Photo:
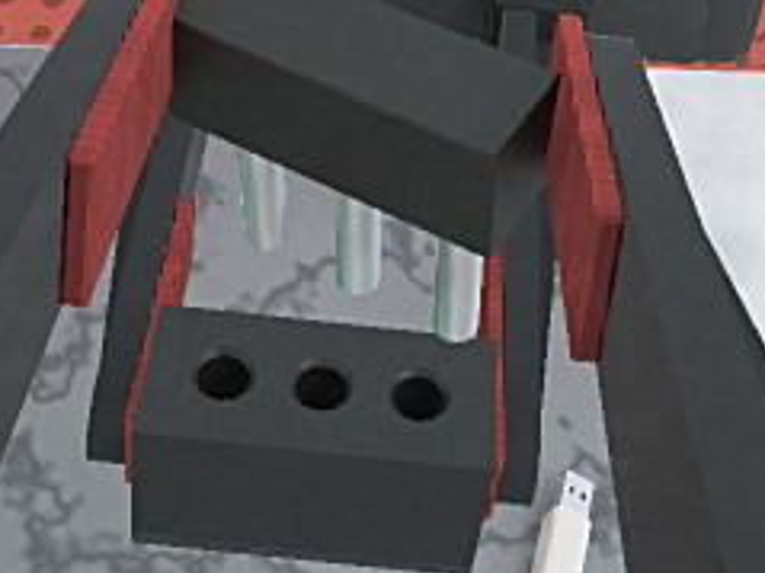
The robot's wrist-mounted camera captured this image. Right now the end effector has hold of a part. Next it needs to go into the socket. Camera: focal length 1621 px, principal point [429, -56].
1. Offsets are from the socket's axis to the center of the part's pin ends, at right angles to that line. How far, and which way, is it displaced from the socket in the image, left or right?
2.7 mm right
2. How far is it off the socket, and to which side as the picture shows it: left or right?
2.7 mm to the right
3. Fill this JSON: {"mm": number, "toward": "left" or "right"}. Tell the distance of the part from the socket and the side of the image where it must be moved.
{"mm": 2.7, "toward": "left"}
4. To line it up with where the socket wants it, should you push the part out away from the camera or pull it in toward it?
Push out
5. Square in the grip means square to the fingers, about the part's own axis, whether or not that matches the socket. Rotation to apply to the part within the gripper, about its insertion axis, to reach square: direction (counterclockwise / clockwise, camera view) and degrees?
counterclockwise, 27°
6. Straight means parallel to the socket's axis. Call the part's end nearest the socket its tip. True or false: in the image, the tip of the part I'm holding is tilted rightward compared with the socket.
True
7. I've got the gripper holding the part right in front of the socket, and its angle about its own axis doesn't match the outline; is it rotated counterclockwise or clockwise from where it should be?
It's rotated 27° clockwise from where it should be.
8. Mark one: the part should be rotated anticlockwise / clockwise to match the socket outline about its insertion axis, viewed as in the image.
anticlockwise
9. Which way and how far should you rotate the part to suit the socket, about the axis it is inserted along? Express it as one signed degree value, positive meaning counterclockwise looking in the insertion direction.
+27°
